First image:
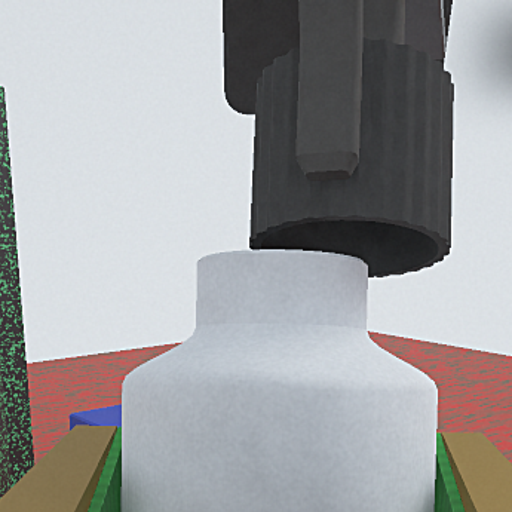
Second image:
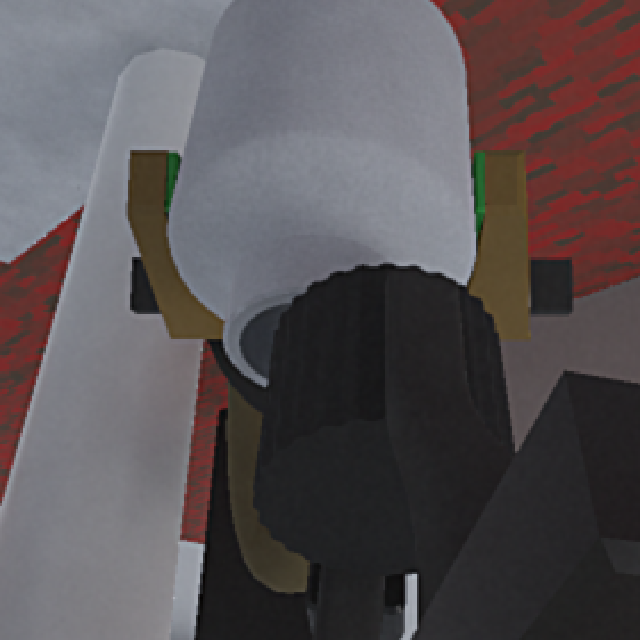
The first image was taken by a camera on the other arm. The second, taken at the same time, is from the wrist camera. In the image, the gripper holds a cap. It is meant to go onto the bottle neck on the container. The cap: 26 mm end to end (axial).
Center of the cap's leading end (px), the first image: (349, 250)
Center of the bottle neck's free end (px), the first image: (282, 262)
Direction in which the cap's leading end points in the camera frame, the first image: [-0.04, 0.99, -0.10]
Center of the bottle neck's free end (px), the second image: (314, 350)
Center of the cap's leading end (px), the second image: (386, 352)
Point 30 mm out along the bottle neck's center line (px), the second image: (298, 544)
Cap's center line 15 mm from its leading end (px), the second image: (386, 435)
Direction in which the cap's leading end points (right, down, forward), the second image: [0.00, -0.72, 0.69]
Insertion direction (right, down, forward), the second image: [0.02, -0.82, 0.57]
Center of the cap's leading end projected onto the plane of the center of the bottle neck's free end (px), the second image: (386, 338)
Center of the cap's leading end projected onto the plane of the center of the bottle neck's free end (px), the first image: (348, 266)
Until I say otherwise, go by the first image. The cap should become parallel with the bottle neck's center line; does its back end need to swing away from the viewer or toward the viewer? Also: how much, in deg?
Toward, 8.7°
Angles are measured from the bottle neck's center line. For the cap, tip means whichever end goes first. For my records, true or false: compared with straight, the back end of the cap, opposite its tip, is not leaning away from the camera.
False
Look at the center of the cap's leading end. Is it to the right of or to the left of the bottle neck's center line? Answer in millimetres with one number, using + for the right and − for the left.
10.3
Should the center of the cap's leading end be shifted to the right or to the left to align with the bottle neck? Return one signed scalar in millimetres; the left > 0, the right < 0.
10.3
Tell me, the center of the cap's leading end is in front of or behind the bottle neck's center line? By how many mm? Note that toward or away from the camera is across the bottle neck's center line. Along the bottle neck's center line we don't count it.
Behind, 3.2 mm
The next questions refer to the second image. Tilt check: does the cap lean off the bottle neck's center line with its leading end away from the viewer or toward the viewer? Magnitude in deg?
Away, 8.7°
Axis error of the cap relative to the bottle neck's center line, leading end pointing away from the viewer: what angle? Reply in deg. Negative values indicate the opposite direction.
8.7
